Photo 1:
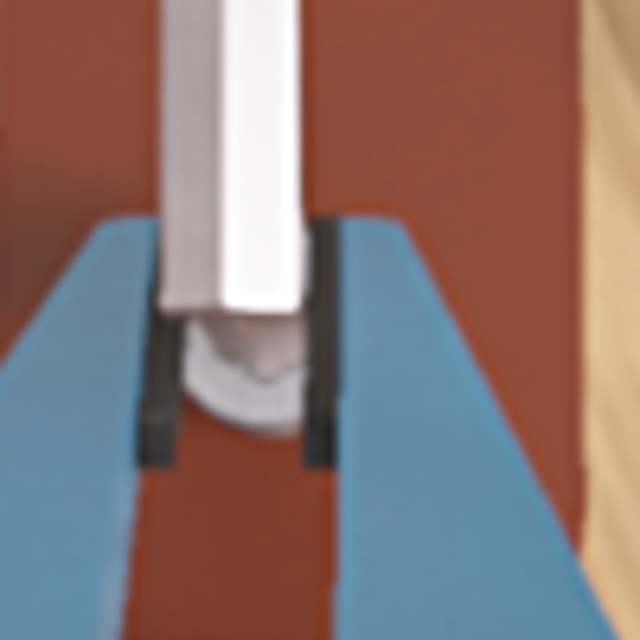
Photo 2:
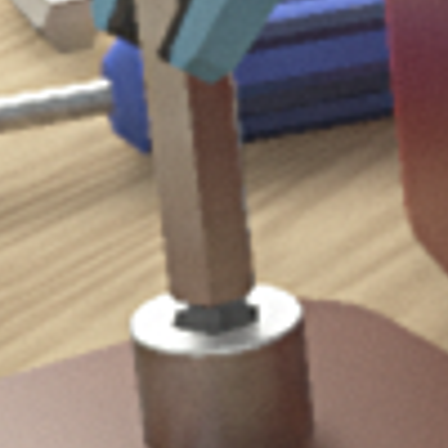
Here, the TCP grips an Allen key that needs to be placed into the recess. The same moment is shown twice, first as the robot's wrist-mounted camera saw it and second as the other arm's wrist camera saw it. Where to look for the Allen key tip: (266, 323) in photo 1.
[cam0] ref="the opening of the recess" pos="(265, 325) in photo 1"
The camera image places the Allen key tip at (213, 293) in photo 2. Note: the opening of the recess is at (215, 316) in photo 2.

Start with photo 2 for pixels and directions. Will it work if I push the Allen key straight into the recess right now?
Yes. It's lined up and straight, so guide it straight in.
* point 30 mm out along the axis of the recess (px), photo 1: (250, 283)
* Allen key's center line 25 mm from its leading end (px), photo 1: (252, 289)
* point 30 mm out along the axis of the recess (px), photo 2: (180, 16)
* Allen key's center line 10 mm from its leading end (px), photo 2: (202, 195)
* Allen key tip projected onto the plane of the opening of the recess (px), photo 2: (215, 315)
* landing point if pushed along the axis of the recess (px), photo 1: (267, 326)

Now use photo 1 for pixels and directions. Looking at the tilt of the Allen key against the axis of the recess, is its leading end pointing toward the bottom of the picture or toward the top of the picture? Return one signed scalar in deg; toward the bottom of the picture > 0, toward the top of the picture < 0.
-0.1
